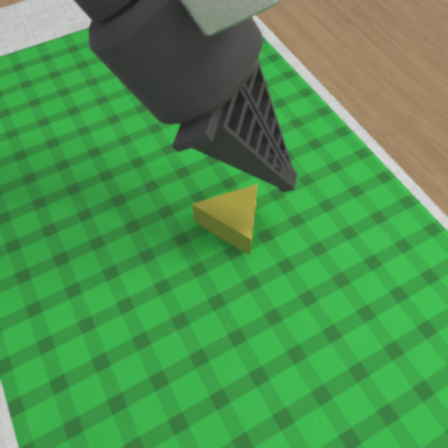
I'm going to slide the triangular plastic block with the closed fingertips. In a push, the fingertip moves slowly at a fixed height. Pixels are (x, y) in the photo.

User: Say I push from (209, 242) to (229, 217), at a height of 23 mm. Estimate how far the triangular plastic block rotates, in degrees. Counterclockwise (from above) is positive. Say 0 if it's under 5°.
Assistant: 0
